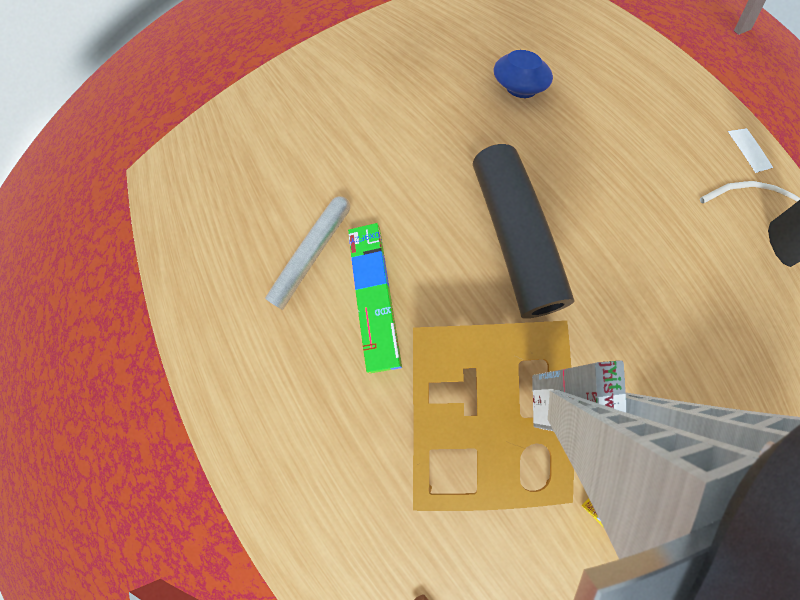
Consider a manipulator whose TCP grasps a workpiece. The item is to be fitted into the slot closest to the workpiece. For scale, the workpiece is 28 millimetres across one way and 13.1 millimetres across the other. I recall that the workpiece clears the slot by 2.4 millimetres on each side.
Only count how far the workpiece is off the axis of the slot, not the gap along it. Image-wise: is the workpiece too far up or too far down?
Too far down
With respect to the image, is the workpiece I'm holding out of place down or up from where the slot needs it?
down
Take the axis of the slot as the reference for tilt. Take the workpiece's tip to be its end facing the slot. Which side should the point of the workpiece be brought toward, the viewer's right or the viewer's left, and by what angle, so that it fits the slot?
The viewer's right, 9°
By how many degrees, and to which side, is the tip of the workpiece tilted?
9° to the left
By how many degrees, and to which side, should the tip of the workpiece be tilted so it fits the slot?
9° to the right
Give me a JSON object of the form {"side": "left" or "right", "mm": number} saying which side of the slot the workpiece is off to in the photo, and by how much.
{"side": "right", "mm": 2.5}
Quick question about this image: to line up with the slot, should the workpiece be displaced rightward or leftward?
It should be displaced leftward.
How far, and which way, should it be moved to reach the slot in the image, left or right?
2.5 mm left
